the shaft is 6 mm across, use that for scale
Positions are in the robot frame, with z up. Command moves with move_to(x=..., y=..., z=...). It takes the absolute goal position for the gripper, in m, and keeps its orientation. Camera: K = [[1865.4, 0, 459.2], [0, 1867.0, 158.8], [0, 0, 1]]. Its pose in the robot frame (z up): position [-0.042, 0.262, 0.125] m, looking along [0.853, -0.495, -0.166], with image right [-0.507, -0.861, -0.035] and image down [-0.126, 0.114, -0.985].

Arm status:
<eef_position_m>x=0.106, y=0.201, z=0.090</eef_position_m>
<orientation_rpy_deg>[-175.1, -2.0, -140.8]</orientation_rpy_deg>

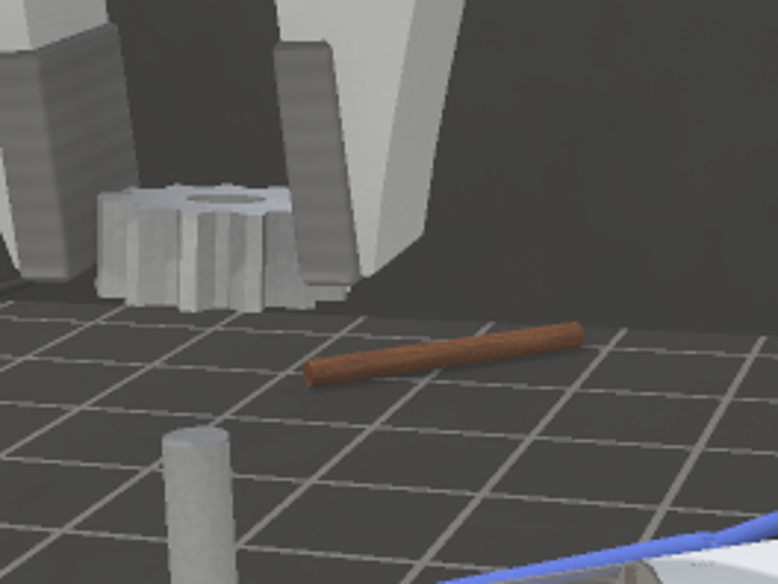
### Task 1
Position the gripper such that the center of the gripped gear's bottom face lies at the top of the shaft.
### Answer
move_to(x=0.109, y=0.203, z=0.076)
